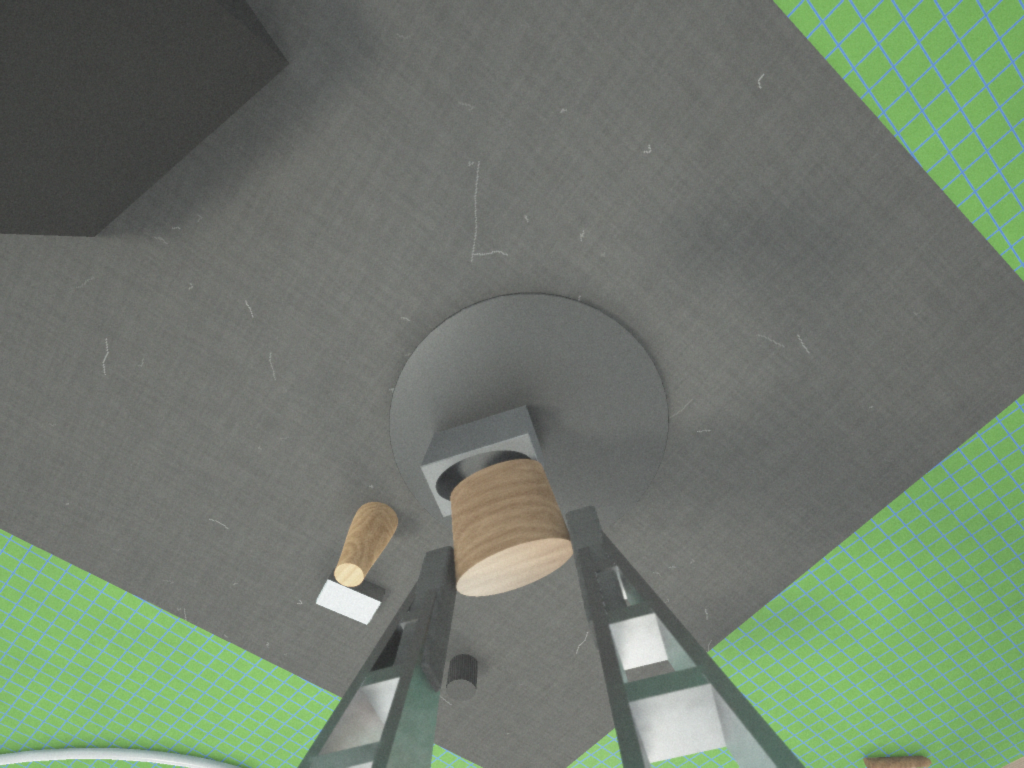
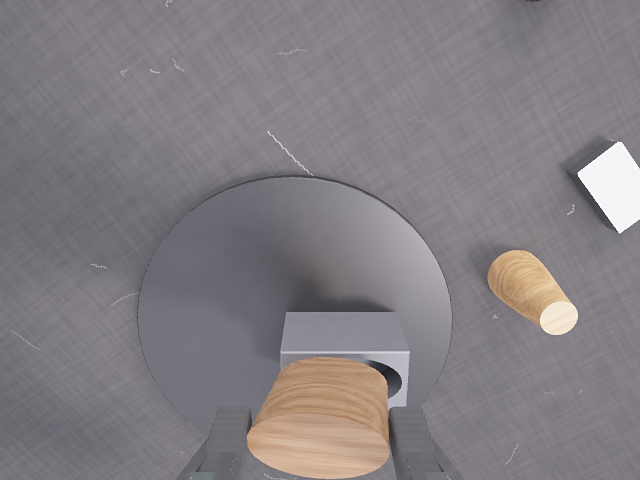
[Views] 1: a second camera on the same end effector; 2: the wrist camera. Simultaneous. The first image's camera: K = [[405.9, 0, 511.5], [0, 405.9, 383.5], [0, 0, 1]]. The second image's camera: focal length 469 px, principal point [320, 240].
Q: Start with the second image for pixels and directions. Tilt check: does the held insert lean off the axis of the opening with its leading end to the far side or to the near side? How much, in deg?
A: Far side, 11°
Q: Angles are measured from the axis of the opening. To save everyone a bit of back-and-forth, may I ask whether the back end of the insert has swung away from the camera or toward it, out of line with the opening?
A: Toward
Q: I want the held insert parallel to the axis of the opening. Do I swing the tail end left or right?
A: Right
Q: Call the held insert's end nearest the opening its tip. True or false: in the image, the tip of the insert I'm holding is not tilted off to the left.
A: True
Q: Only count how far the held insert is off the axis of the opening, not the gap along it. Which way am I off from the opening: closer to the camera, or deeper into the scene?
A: Closer to the camera.
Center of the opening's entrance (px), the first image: [484, 477]
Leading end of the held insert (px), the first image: [496, 483]
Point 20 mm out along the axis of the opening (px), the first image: [480, 507]
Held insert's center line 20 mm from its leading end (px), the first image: [505, 520]
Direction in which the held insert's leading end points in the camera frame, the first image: [-0.18, -0.43, 0.88]
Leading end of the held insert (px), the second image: [331, 382]
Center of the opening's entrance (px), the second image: [344, 383]
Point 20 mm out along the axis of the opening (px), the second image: [347, 421]
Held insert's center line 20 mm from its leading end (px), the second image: [325, 410]
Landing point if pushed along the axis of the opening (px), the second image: [331, 377]
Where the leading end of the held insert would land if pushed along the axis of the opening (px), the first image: [497, 479]
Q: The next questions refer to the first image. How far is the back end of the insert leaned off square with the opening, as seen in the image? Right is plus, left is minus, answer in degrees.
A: 11°
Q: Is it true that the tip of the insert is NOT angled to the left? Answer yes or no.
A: no
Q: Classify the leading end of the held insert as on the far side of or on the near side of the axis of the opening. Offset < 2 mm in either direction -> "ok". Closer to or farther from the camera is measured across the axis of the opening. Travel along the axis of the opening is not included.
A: ok
